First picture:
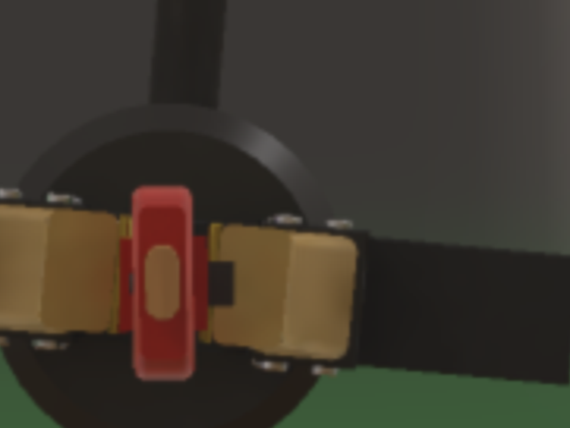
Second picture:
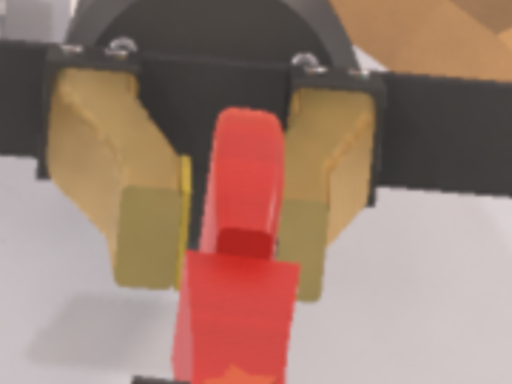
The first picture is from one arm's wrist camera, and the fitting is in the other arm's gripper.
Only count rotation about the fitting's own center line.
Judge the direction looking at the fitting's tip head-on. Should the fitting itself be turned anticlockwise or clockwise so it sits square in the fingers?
clockwise

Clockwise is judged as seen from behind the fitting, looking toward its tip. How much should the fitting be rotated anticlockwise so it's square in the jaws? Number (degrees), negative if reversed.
6

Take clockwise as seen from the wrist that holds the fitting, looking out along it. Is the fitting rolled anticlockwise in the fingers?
no
